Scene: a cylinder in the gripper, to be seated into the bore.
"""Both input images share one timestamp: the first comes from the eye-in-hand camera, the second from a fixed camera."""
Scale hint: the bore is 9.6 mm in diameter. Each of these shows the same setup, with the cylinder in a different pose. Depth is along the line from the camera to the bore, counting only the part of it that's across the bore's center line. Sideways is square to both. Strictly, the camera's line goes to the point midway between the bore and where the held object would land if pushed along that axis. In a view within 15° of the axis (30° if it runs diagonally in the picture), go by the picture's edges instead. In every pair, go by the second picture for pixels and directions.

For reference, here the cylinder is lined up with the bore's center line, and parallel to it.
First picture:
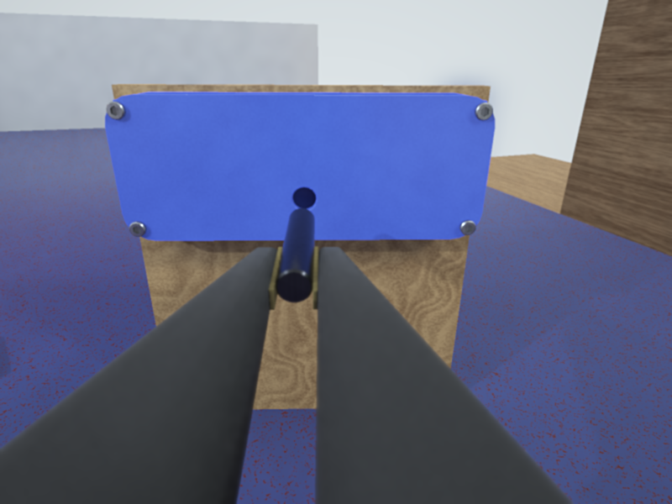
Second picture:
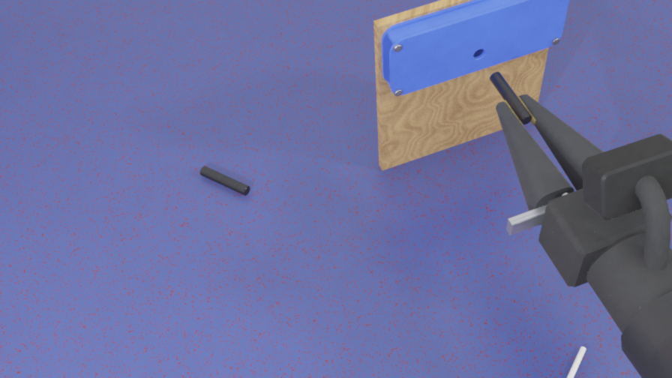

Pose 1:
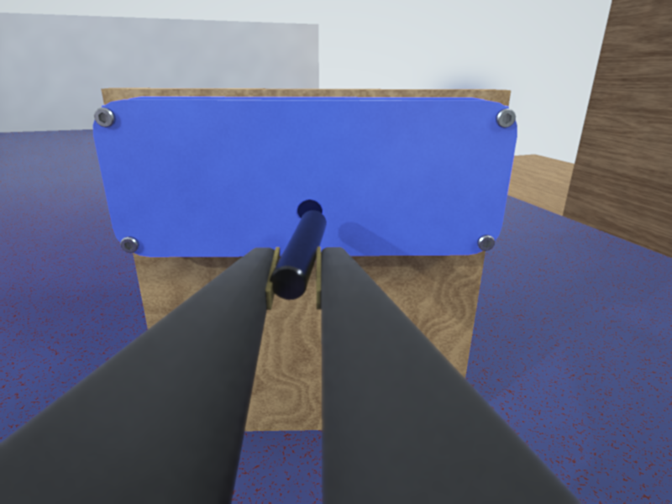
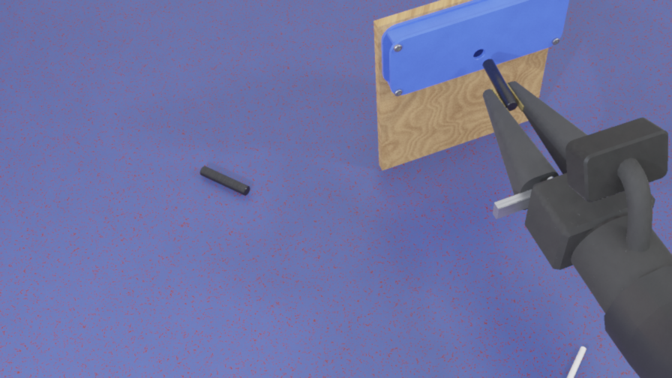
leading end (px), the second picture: (487, 63)
